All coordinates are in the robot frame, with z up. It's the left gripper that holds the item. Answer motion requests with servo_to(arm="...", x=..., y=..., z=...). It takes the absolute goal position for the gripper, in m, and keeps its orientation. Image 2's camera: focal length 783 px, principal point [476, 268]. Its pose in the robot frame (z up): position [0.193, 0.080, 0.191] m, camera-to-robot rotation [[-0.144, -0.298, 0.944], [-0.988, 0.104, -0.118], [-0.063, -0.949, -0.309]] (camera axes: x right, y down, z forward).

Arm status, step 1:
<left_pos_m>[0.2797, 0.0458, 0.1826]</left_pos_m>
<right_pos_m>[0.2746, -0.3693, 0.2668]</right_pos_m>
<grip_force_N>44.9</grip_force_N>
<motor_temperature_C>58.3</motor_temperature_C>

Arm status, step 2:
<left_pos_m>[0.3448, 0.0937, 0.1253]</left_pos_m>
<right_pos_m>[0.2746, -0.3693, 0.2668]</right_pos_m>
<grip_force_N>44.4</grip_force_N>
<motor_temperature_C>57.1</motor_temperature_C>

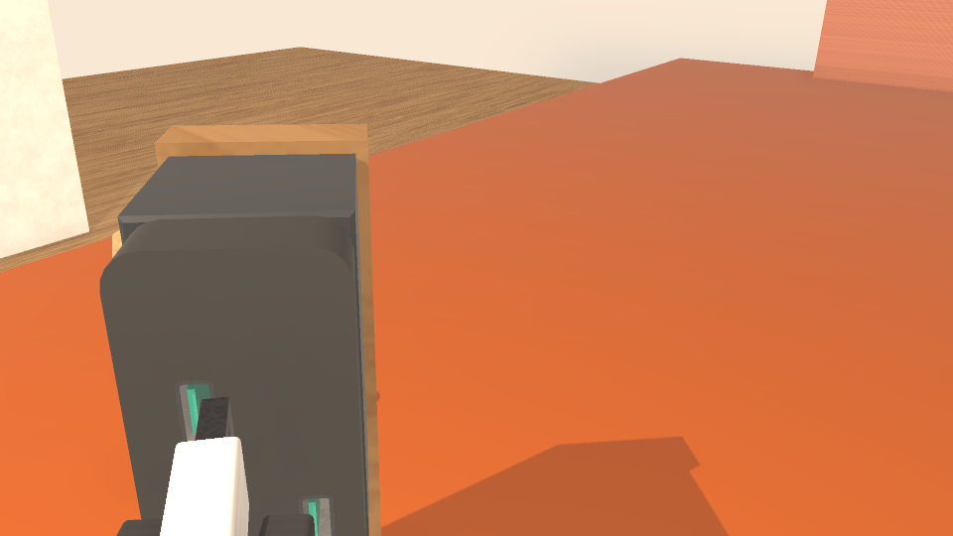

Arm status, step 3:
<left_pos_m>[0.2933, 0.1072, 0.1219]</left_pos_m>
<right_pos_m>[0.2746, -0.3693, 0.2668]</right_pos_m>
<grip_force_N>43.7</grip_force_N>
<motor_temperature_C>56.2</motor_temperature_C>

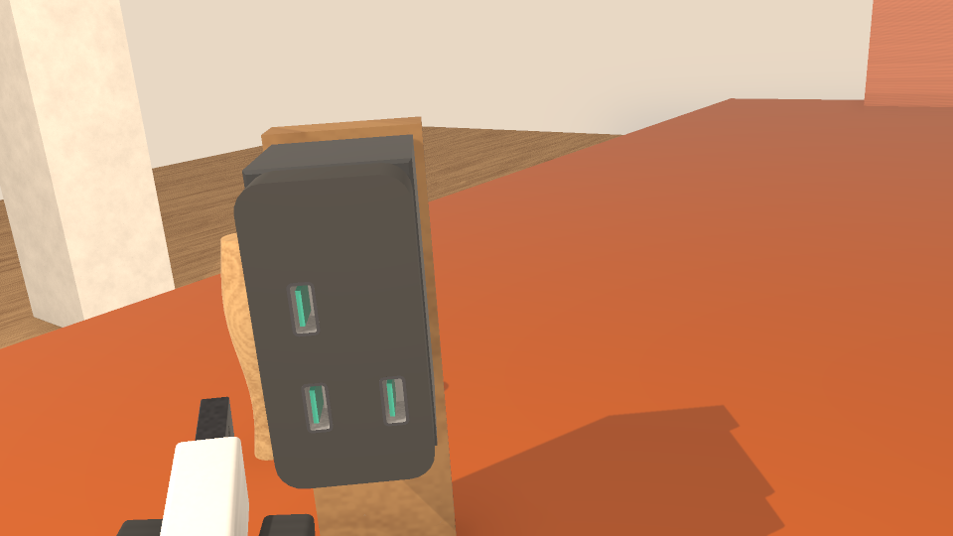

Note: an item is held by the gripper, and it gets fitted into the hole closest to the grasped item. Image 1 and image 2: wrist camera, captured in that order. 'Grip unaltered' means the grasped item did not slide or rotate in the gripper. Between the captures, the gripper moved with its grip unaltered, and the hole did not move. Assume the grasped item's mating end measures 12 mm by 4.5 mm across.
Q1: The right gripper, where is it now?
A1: [0.2746, -0.3693, 0.2668]
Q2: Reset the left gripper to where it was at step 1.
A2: servo_to(arm="left", x=0.2797, y=0.0458, z=0.1826)
